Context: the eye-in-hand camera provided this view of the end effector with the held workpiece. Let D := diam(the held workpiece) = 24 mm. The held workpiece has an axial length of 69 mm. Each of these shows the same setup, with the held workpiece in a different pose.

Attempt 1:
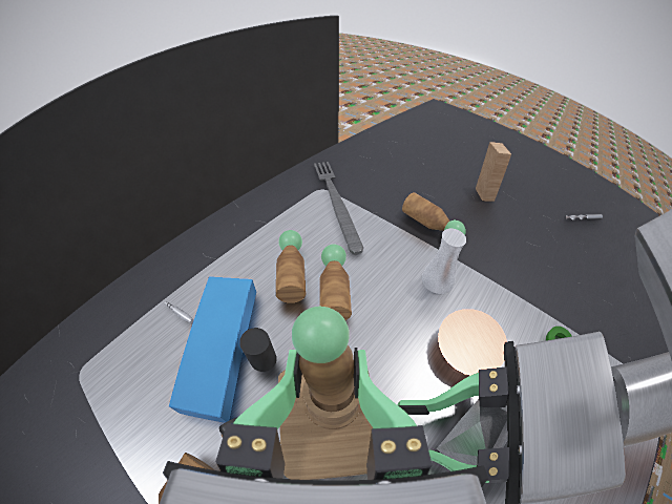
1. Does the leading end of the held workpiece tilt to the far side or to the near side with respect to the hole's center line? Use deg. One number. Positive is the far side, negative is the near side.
0
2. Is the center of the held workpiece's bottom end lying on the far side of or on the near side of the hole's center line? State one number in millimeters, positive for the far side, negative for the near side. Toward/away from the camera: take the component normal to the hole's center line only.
0
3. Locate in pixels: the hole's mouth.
[332, 390]
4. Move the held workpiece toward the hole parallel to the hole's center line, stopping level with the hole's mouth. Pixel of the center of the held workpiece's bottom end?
[332, 390]
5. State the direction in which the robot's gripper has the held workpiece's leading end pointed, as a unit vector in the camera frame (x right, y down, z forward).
[0.06, 0.67, 0.74]

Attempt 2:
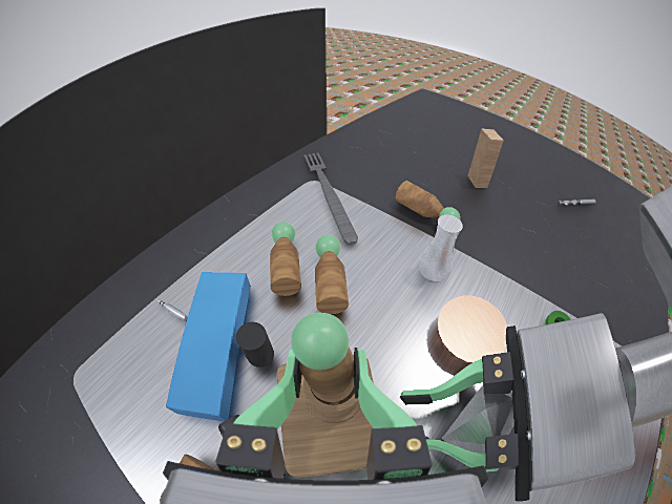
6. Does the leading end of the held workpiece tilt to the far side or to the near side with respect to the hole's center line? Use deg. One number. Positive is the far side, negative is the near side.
3
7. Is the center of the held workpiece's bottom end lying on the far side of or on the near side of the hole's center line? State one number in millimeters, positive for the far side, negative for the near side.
0
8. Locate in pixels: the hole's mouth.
[333, 382]
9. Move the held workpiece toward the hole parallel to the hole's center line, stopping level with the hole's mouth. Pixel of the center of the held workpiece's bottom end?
[332, 383]
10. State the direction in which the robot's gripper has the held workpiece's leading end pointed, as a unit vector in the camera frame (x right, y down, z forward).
[0.07, 0.61, 0.79]

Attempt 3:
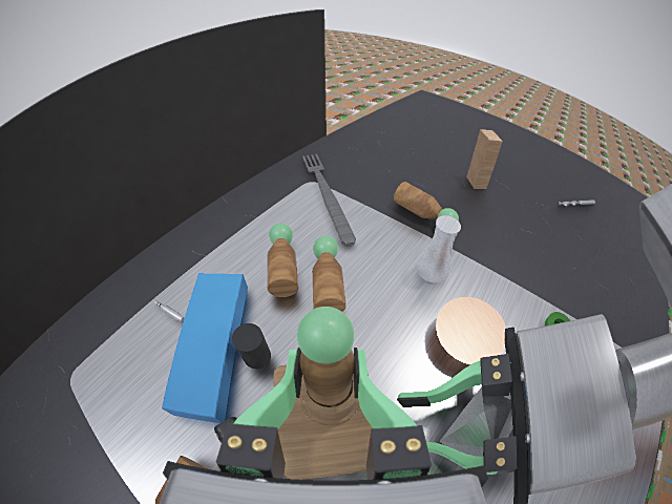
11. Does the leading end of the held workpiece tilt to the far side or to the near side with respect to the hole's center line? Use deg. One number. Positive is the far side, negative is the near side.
0
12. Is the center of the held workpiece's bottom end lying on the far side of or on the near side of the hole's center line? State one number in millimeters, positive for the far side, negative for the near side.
0
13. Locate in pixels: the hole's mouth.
[329, 384]
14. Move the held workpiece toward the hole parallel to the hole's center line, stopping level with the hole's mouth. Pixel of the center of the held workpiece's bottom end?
[328, 385]
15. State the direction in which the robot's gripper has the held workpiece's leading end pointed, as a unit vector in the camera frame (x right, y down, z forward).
[0.00, 0.67, 0.74]

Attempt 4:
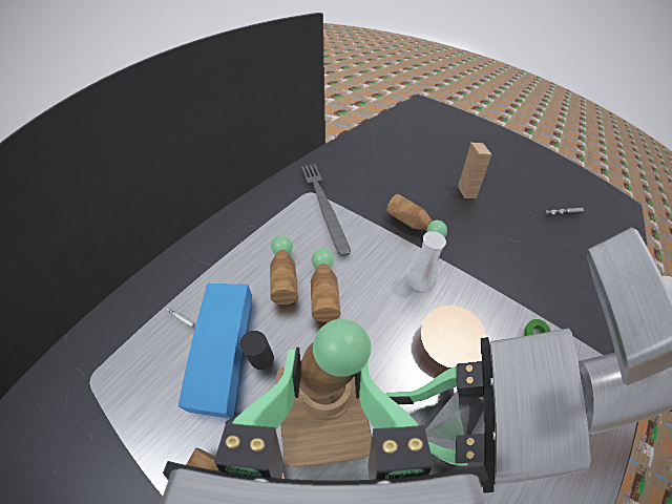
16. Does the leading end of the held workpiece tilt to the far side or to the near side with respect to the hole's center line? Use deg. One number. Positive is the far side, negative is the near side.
8
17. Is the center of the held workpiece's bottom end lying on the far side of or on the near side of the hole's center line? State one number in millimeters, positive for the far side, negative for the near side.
-4
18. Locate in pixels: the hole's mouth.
[325, 385]
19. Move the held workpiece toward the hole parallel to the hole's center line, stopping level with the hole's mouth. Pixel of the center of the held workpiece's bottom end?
[321, 392]
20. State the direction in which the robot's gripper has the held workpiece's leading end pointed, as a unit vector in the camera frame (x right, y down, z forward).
[-0.20, 0.54, 0.81]

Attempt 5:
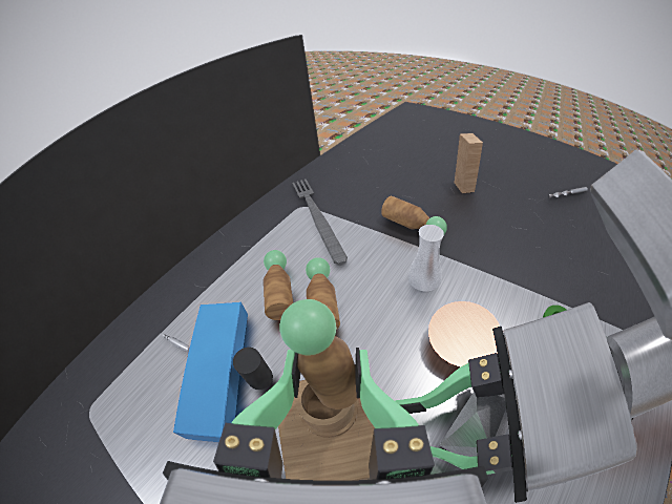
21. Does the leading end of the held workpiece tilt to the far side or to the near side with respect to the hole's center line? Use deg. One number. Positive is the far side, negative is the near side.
-5
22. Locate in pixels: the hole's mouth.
[323, 398]
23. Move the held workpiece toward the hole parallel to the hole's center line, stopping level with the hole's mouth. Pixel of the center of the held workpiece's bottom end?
[341, 397]
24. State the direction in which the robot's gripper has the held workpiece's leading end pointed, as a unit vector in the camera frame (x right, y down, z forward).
[0.21, 0.74, 0.64]

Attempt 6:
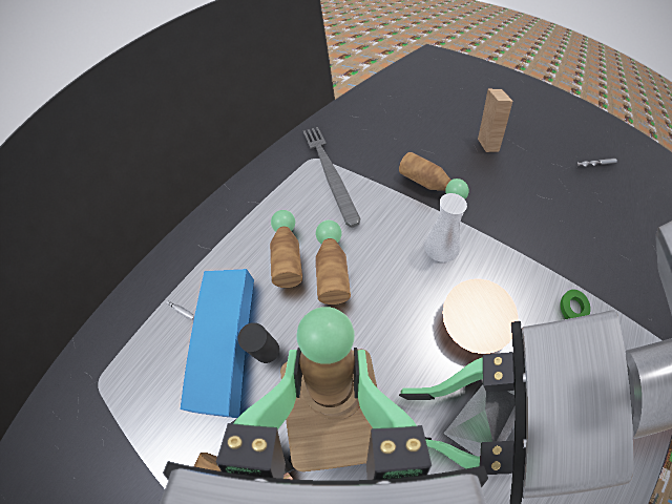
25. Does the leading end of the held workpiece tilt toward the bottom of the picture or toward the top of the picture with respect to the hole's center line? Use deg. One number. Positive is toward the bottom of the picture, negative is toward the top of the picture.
8
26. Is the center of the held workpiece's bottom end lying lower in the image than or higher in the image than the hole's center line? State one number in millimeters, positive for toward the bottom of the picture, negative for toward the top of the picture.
1
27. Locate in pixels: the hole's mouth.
[330, 385]
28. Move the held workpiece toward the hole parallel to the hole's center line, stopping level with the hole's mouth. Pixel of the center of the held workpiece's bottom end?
[330, 386]
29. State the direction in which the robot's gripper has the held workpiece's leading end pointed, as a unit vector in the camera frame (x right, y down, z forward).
[0.00, 0.67, 0.74]

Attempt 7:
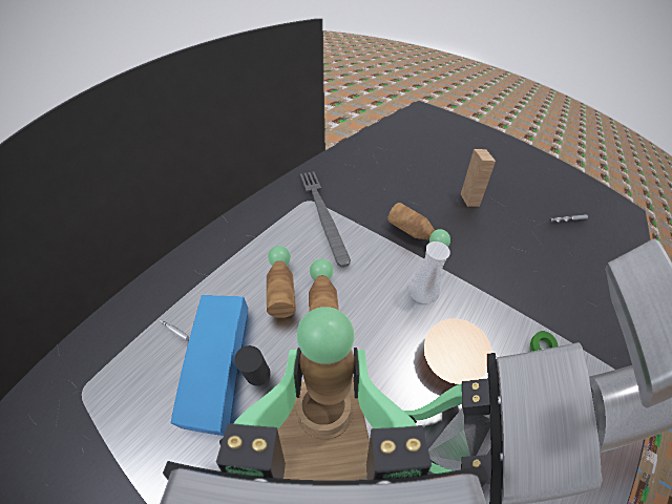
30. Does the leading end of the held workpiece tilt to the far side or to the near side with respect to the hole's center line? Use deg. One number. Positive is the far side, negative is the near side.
0
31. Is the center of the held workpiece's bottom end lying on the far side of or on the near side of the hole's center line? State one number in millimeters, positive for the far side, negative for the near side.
5
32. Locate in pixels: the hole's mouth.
[323, 404]
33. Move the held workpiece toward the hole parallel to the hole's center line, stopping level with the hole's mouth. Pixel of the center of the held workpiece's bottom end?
[329, 396]
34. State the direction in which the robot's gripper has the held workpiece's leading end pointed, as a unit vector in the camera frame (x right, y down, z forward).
[0.00, 0.67, 0.74]

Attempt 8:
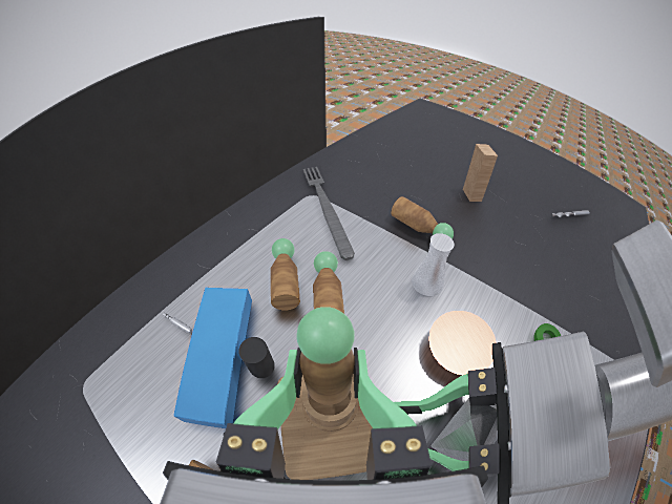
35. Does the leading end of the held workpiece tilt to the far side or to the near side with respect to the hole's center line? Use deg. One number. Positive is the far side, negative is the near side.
0
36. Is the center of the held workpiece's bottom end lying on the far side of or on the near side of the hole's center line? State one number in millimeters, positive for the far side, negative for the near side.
0
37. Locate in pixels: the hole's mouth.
[329, 395]
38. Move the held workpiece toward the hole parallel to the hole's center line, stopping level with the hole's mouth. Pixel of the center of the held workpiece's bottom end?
[329, 395]
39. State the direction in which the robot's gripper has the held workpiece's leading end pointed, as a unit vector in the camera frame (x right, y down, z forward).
[0.00, 0.67, 0.74]
